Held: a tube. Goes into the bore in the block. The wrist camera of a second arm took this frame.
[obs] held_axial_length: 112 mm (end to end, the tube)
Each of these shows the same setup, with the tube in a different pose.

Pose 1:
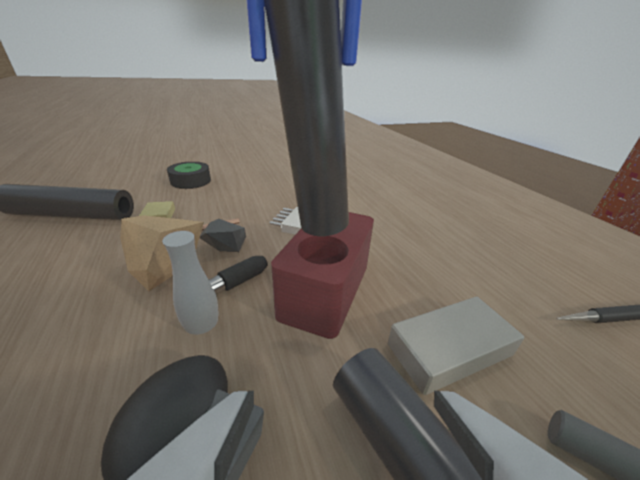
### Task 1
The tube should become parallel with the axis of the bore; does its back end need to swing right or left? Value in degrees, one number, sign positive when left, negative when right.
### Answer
-7
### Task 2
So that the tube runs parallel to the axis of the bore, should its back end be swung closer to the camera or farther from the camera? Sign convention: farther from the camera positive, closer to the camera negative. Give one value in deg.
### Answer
3
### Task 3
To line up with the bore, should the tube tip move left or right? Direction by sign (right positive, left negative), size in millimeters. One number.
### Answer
-0.1
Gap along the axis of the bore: 18.3 mm

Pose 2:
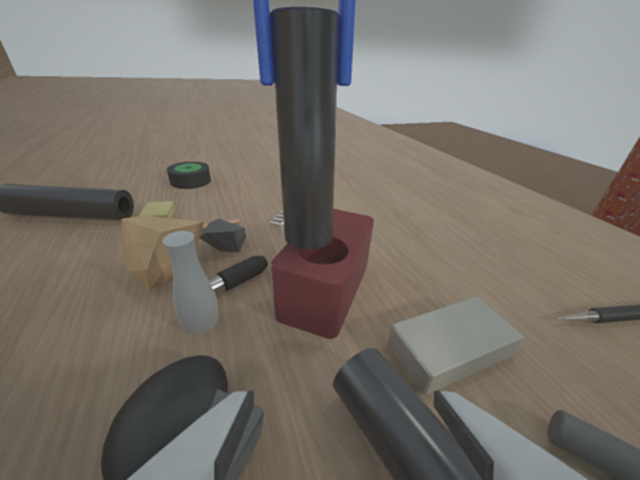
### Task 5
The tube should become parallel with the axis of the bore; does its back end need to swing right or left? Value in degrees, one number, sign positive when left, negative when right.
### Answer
-2
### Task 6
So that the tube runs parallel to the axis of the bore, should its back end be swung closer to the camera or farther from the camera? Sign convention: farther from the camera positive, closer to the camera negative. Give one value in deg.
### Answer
-3
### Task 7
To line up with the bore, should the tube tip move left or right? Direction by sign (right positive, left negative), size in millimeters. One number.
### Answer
9.4
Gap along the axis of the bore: 8.3 mm

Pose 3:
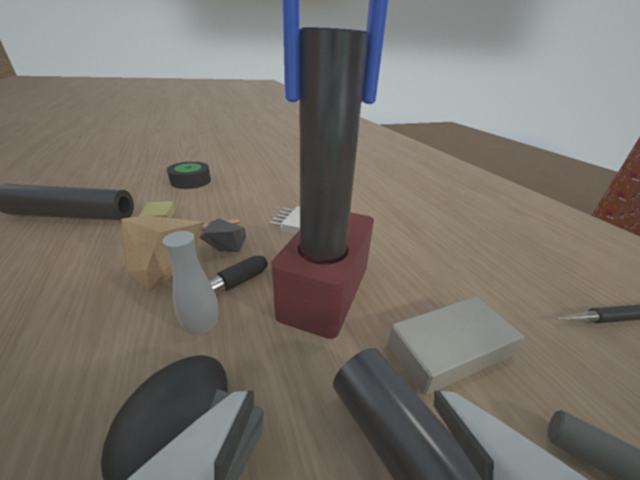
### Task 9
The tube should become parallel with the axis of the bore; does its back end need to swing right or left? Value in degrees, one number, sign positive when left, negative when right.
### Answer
0
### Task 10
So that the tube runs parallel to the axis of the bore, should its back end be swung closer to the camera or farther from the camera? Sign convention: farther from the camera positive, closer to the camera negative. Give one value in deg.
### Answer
0
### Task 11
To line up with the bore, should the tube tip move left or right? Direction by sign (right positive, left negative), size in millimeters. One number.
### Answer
0.0
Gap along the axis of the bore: 2.3 mm

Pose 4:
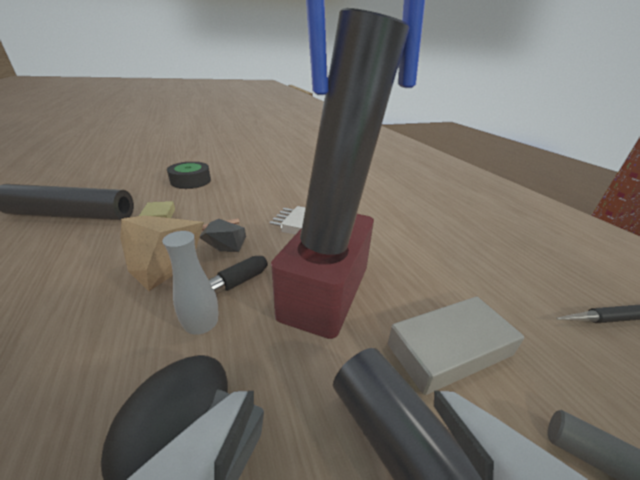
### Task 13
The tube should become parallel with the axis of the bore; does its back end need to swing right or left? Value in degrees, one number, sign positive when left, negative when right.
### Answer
8
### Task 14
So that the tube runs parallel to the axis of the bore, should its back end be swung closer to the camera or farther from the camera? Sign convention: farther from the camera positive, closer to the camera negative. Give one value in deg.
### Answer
-1
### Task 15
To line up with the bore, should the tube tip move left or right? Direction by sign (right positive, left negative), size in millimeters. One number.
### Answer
-0.4
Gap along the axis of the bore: 8.6 mm

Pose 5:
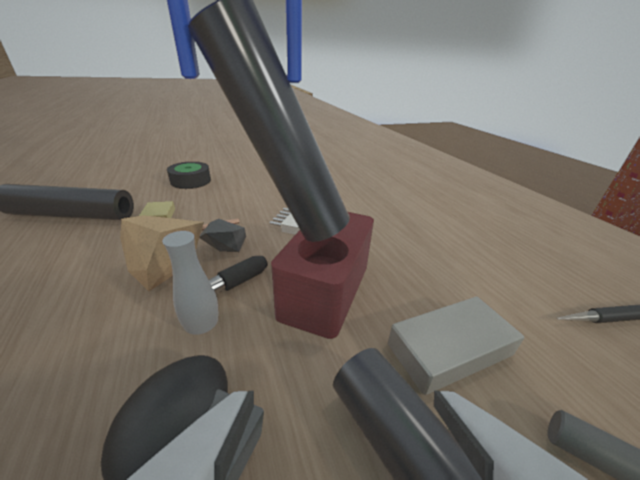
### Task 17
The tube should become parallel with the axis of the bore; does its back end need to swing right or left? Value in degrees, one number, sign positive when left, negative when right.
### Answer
-27
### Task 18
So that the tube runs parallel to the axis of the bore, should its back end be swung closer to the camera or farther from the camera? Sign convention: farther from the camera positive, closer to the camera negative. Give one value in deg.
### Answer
-2
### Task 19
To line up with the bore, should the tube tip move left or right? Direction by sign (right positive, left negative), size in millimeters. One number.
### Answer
-1.3
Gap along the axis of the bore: 18.3 mm

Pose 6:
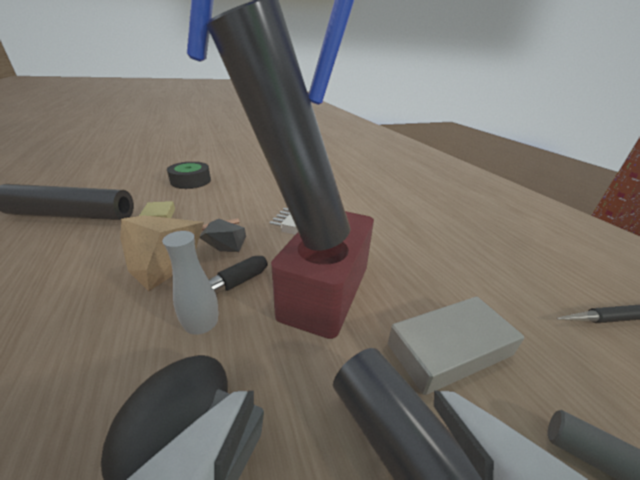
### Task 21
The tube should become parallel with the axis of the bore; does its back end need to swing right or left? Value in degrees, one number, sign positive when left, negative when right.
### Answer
-20
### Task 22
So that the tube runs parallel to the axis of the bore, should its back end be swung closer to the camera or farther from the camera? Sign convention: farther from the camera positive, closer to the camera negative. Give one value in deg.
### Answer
4
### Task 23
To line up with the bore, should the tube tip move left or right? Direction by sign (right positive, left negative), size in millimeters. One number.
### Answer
-1.5
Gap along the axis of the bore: 13.4 mm

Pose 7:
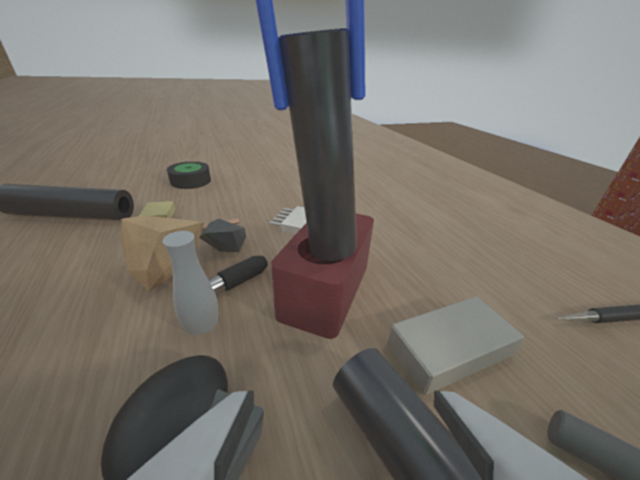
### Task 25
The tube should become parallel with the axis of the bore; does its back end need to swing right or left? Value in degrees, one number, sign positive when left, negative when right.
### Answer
-8
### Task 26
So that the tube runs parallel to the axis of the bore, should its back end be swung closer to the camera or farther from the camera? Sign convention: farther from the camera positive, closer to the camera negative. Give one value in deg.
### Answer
2
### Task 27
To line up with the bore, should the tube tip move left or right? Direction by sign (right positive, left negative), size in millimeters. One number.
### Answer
-6.5
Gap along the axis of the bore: 2.2 mm

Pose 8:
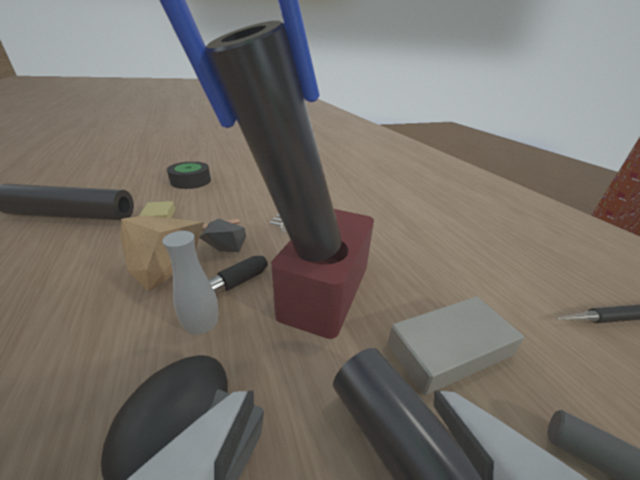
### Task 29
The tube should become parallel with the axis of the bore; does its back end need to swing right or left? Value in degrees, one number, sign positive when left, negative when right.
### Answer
-15
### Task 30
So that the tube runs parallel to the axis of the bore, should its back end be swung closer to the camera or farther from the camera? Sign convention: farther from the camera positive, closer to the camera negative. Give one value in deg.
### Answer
13
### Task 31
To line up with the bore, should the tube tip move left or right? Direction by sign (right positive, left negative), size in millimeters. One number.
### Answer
3.3
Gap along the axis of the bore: 5.3 mm
